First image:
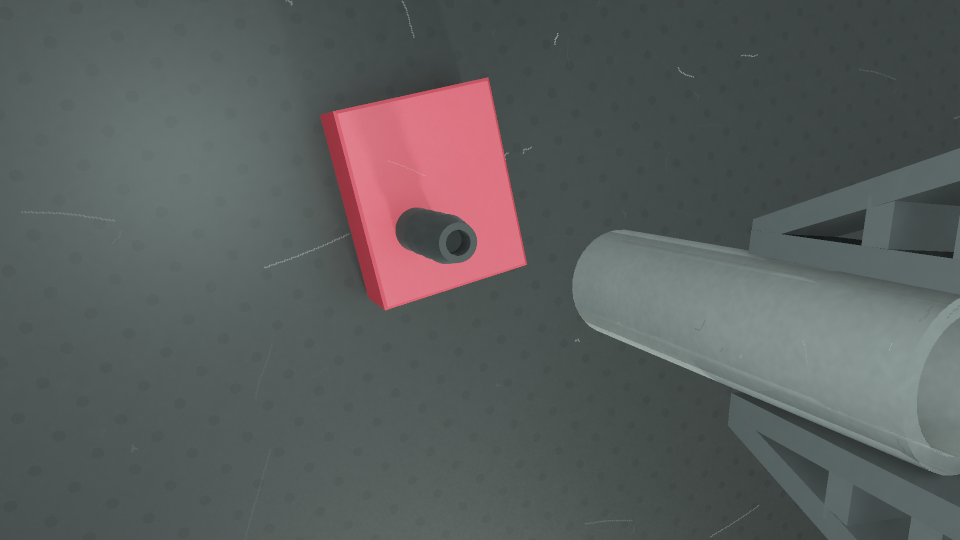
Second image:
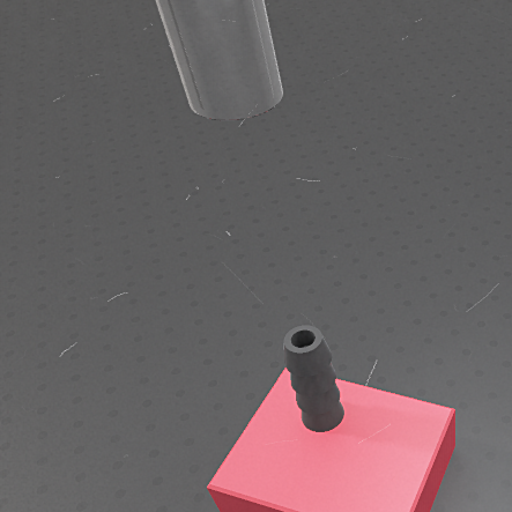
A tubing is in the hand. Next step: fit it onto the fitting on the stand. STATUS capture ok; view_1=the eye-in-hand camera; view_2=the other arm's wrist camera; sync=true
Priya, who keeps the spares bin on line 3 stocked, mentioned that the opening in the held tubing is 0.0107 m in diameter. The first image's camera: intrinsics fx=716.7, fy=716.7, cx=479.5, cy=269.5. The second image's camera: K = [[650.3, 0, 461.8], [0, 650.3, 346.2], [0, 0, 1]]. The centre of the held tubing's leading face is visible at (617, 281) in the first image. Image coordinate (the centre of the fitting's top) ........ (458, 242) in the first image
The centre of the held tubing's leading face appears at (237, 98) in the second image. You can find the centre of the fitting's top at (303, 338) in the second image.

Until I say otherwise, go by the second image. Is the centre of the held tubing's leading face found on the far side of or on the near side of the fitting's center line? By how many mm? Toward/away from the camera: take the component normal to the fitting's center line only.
Near side, 2 mm
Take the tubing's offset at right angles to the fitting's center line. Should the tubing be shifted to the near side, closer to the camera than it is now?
No
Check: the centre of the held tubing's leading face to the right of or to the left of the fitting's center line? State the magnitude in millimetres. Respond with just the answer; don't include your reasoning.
0 mm
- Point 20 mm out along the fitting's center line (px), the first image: (499, 255)
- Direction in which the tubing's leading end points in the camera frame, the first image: [-0.38, -0.15, 0.91]
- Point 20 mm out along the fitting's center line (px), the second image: (284, 266)
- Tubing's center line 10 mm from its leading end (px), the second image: (218, 29)
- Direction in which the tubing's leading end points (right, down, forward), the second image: [0.00, 0.67, 0.74]
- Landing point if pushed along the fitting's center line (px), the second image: (302, 344)
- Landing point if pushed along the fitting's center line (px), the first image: (464, 237)
